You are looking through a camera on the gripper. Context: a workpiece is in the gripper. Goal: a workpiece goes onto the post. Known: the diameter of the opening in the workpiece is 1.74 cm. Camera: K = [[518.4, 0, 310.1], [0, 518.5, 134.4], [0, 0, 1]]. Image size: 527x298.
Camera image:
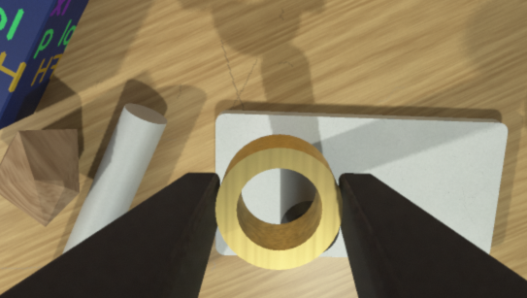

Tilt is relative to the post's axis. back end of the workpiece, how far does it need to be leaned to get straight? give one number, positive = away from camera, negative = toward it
+5°
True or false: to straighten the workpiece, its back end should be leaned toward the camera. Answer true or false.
false
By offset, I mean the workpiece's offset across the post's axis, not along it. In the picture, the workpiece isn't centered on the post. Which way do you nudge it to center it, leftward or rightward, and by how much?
Rightward, 6.8 mm
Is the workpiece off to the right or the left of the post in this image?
The left
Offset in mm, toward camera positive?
12.8 mm
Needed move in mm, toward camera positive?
-12.8 mm
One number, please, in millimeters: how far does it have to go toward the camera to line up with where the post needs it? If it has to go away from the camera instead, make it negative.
-12.8 mm
